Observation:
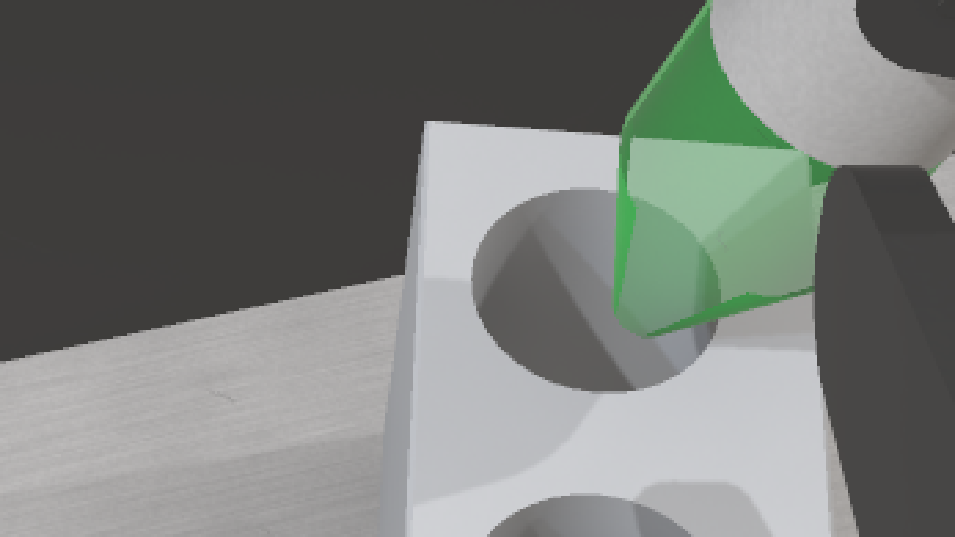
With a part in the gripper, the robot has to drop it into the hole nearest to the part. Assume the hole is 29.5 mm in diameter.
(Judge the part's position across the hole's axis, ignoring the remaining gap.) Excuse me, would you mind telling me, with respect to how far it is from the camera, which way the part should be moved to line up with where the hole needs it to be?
Farther from the camera
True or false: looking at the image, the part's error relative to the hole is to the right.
True
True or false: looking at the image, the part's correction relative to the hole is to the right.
False
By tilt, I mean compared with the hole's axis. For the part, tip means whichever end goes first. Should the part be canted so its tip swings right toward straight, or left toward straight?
Right
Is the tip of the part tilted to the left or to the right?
The tip is tilted to the left.
